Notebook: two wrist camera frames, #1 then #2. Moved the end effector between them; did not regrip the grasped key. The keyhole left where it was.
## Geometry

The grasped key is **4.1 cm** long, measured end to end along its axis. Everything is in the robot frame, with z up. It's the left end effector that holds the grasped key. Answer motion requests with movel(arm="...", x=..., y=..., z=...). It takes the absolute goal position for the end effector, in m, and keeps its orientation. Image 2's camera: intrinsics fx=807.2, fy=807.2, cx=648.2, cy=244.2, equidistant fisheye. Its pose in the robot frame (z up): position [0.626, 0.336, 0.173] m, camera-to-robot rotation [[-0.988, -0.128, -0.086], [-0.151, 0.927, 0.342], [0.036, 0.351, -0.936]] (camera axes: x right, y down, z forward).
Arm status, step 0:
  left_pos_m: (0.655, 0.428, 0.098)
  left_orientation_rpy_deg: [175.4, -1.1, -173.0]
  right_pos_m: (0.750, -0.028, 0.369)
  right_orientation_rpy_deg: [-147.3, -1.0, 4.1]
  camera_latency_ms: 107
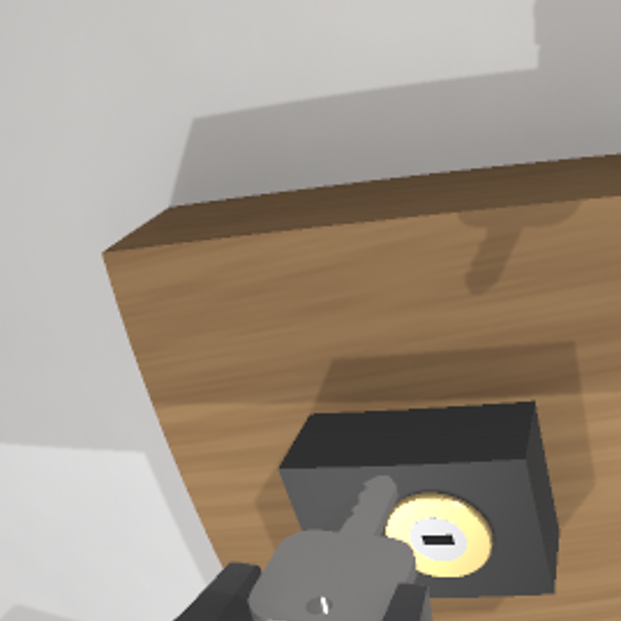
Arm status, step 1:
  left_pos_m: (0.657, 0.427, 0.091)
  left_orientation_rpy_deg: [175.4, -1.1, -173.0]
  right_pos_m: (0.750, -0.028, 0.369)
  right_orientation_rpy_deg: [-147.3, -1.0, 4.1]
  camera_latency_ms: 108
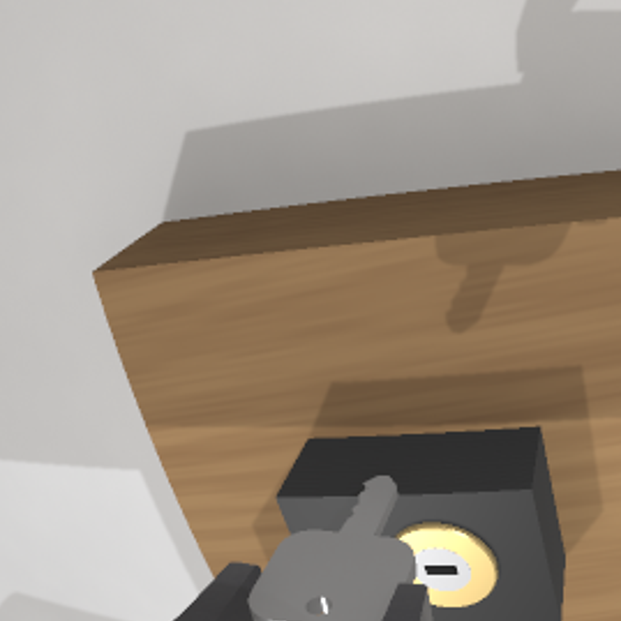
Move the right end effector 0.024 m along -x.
movel(arm="right", x=0.726, y=-0.028, z=0.369)

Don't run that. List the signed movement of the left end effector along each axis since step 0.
(0.002, -0.001, -0.007)

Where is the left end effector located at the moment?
(0.657, 0.427, 0.091)

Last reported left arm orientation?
[175.4, -1.1, -173.0]
